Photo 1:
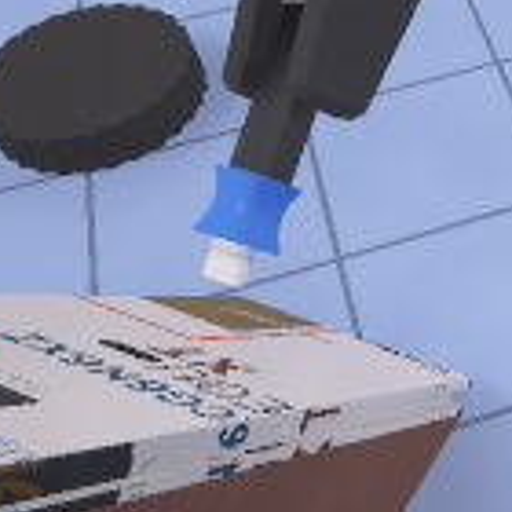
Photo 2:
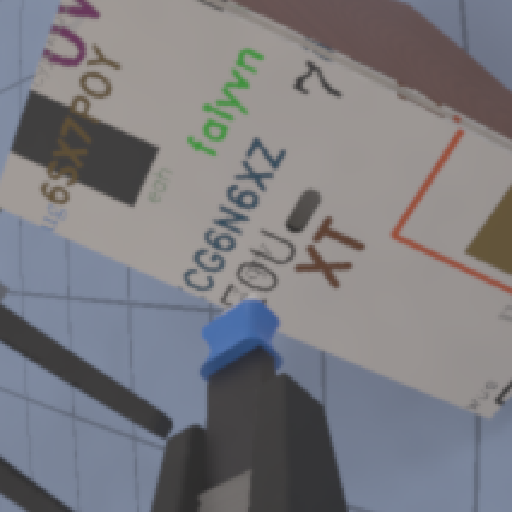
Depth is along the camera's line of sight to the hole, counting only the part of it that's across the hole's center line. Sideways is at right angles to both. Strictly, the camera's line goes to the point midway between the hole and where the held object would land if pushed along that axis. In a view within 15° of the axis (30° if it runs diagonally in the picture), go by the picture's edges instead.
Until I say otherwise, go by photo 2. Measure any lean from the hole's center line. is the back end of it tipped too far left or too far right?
right
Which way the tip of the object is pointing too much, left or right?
It points too much to the left.
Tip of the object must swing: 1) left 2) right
2
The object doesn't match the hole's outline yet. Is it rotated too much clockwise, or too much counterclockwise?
It's rotated too much clockwise.
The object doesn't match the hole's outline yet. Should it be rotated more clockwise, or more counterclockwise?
It should be rotated more counterclockwise.
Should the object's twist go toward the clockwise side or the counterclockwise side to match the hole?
counterclockwise
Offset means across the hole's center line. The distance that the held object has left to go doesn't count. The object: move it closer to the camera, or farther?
Closer
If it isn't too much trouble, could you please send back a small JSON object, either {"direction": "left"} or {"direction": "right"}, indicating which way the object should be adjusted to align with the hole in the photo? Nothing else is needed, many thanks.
{"direction": "right"}
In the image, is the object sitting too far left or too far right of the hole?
Left
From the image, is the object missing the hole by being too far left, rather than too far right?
Yes
